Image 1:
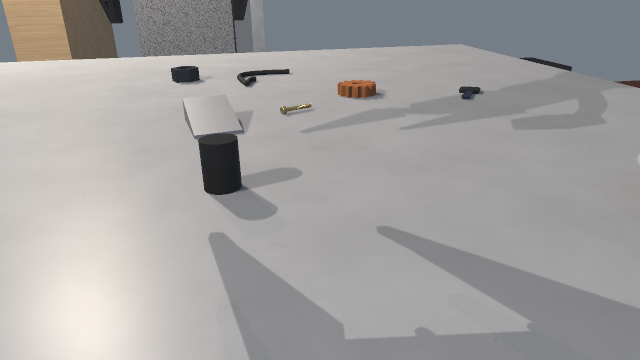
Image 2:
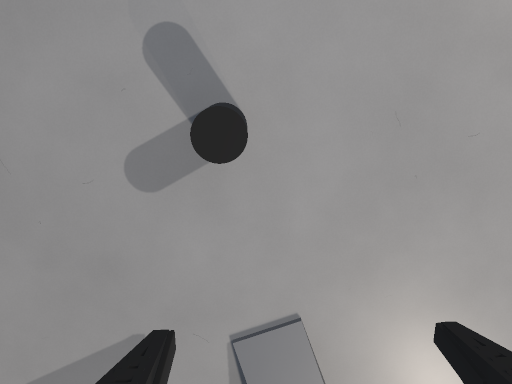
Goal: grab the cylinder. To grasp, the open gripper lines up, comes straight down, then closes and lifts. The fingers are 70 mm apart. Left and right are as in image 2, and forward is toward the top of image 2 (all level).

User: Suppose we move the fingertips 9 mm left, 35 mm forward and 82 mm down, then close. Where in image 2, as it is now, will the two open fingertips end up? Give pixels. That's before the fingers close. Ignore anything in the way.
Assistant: (183, 155) and (338, 152)

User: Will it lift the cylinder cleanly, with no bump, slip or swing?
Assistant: No.

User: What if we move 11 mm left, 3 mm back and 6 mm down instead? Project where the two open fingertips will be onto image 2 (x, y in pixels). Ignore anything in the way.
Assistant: (140, 335) and (384, 328)

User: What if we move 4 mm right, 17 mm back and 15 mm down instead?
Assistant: (200, 354) and (418, 348)
